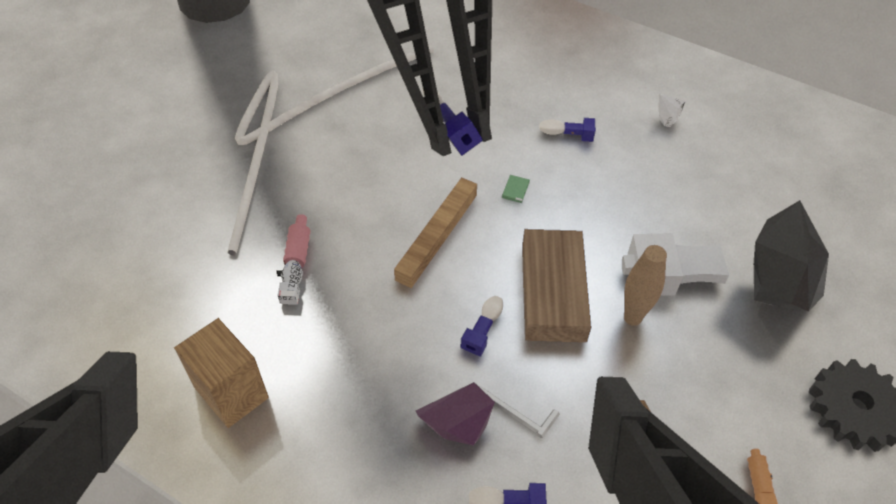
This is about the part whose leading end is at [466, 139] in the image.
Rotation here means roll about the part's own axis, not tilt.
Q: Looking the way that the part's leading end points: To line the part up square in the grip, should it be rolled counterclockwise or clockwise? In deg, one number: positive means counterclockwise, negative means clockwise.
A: 24
